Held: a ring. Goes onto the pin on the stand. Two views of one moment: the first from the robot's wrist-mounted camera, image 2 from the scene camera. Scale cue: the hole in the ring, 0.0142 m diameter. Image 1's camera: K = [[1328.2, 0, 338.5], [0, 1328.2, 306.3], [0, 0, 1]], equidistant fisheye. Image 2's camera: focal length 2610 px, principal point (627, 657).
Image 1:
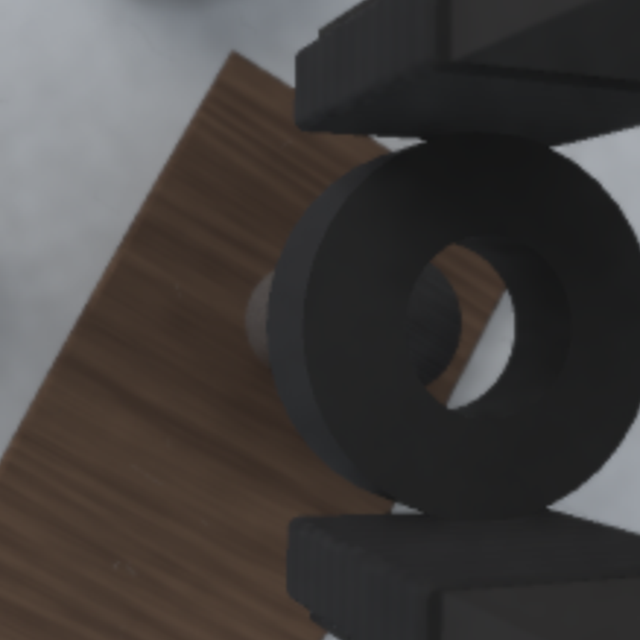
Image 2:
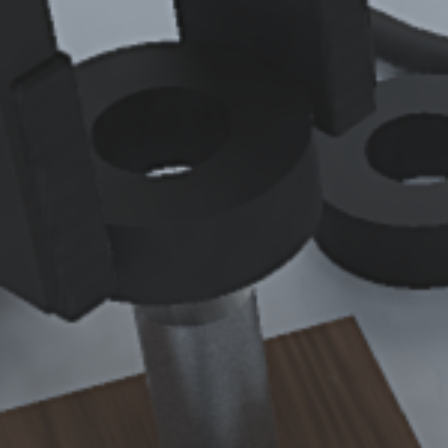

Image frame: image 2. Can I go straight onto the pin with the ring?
Yes. It's lined up and straight, so push it straight on.

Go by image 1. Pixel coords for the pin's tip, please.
(396, 323)

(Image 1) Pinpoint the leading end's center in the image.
(438, 326)

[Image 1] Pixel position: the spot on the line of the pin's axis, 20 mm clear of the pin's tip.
(490, 325)

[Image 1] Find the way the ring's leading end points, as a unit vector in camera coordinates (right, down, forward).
[-0.32, 0.01, 0.95]

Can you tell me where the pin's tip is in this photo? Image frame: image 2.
(191, 285)

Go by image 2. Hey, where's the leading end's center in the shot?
(176, 210)

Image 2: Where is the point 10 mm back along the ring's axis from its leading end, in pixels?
(162, 132)

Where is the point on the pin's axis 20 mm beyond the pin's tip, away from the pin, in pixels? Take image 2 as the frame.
(164, 133)

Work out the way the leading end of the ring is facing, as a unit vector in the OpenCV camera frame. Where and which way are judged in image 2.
[0.01, 0.66, 0.75]

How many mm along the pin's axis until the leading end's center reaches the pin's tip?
10.2 mm

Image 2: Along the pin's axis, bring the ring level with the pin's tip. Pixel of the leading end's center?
(189, 286)

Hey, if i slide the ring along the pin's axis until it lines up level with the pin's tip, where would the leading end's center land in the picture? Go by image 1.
(395, 325)

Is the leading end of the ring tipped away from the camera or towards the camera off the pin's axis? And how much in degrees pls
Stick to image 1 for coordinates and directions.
0 degrees
